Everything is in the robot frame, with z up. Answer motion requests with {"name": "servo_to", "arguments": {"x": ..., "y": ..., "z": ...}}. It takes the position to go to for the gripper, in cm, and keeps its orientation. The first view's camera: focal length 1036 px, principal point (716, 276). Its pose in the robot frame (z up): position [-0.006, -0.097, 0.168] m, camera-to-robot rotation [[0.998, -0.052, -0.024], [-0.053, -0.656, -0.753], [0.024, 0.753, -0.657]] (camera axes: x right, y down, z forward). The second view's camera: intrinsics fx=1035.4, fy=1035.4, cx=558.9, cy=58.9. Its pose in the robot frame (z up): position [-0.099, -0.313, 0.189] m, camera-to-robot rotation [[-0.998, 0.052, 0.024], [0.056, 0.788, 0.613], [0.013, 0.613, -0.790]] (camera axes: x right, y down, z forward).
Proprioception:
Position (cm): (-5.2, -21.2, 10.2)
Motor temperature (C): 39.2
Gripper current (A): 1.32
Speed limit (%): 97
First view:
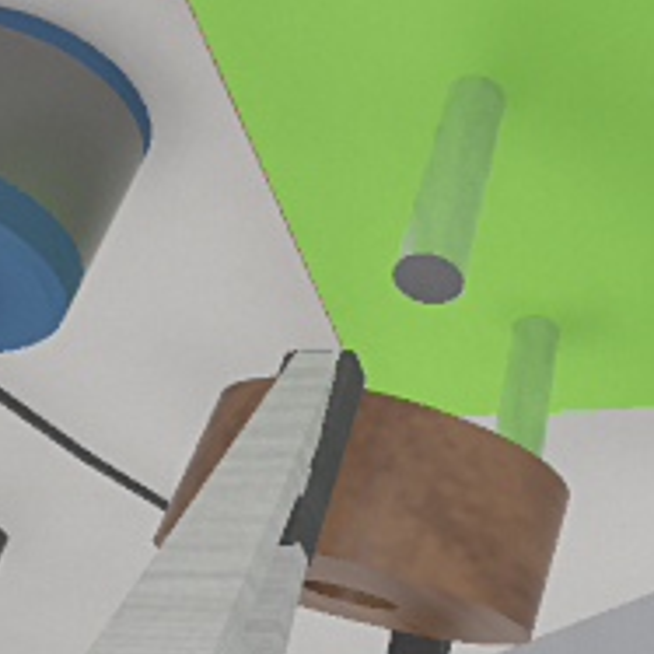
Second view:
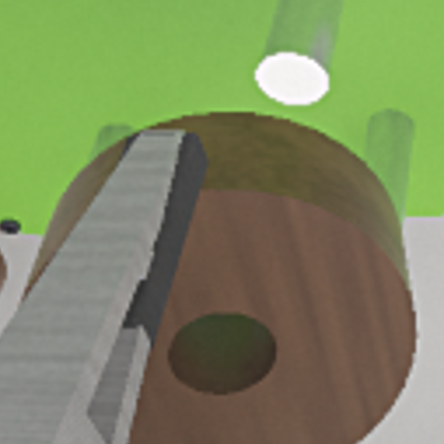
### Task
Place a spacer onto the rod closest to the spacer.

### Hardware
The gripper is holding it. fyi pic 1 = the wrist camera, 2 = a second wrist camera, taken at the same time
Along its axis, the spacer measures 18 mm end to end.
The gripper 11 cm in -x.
{"name": "servo_to", "arguments": {"x": -16.2, "y": -21.2, "z": 10.2}}
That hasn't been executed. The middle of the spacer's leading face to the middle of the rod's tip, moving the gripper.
{"name": "servo_to", "arguments": {"x": -5.5, "y": -21.6, "z": 6.9}}
